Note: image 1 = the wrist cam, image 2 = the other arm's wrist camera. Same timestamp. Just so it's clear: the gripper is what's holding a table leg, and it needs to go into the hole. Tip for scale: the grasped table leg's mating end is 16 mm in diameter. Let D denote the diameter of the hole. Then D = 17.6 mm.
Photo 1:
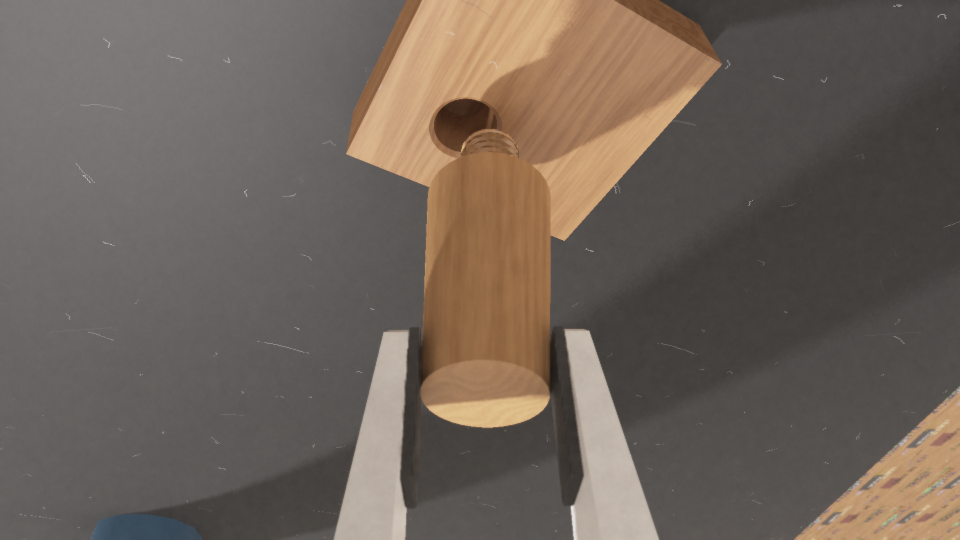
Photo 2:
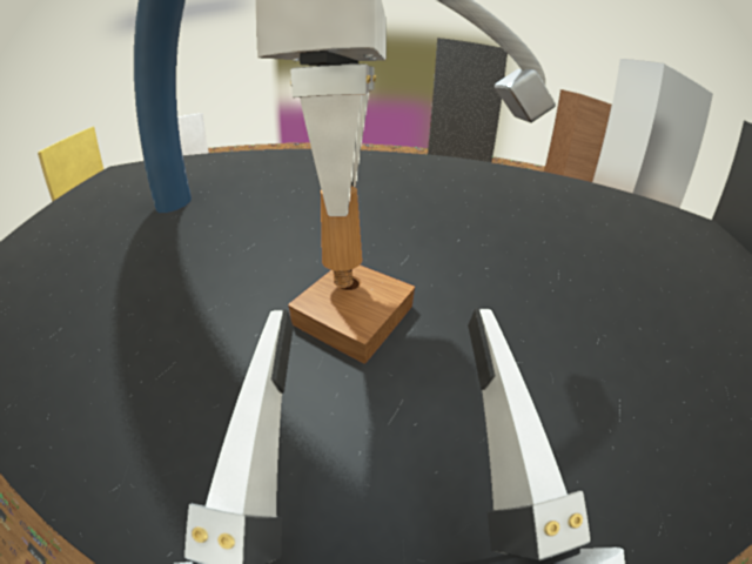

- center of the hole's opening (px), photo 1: [465, 129]
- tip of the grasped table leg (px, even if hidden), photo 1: [490, 151]
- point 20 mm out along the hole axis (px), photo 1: [467, 174]
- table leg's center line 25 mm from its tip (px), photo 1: [488, 214]
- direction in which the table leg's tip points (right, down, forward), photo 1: [0.02, -0.75, 0.66]
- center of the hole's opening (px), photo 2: [348, 282]
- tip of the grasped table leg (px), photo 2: [343, 282]
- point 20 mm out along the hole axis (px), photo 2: [348, 262]
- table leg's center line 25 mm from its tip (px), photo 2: [341, 255]
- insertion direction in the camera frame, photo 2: [-0.04, 0.79, 0.61]
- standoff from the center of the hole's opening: 5.3 mm
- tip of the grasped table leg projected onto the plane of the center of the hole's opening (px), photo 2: [343, 287]
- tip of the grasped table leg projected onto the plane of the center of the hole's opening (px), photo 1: [489, 139]
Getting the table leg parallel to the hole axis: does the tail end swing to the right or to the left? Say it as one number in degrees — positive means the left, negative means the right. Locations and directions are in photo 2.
-1
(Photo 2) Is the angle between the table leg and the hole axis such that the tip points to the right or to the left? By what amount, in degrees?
1° right
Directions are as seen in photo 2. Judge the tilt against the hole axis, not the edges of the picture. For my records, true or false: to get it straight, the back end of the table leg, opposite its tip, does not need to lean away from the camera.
True
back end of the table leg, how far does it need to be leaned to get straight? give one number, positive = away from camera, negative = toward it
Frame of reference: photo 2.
-4°
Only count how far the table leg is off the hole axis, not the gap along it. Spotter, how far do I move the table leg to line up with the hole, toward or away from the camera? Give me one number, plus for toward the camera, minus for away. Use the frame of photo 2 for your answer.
-6.0 mm
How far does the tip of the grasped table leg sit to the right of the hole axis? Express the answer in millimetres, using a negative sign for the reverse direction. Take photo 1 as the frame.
+6.3
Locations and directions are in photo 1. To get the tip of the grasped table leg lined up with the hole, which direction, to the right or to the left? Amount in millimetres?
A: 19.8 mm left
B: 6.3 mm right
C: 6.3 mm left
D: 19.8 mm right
C
